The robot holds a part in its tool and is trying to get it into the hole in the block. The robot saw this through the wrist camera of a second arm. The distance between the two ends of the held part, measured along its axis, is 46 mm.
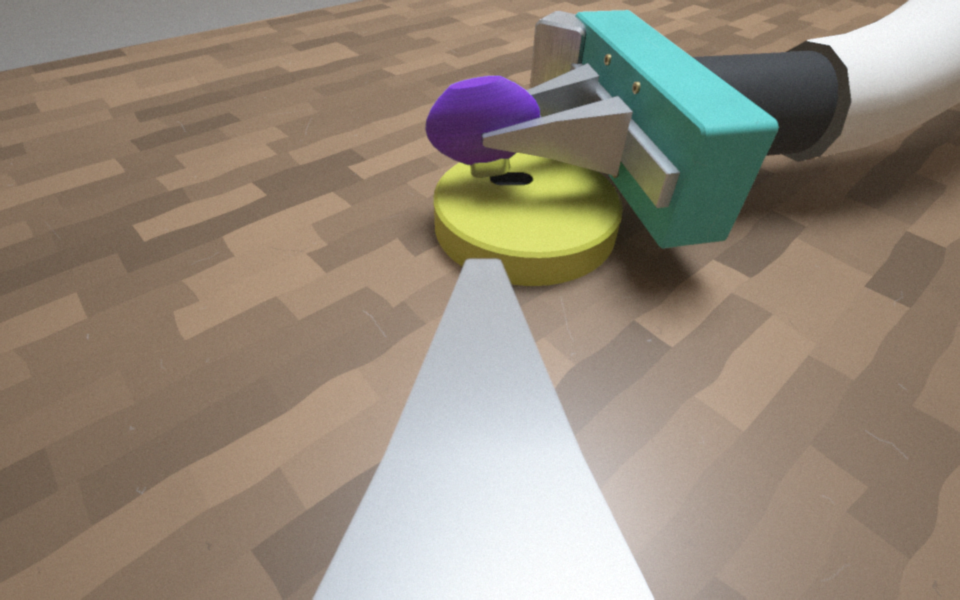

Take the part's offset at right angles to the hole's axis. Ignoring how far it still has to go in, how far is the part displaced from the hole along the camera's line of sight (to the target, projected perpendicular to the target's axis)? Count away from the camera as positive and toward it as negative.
-7.2 mm
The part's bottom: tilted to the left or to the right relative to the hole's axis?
Right
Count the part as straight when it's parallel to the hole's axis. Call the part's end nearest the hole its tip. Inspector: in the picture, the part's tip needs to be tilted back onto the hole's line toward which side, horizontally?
Left
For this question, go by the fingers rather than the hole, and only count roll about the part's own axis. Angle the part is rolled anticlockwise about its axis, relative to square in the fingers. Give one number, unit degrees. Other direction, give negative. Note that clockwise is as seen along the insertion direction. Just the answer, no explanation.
-9
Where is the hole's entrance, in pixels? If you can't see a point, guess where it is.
(511, 178)
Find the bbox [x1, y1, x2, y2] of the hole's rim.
[489, 171, 533, 185]
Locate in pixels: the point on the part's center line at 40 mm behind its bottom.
(477, 95)
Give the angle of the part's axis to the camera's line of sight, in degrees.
59°
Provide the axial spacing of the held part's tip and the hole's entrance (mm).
8.2 mm
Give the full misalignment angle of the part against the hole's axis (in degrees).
11°
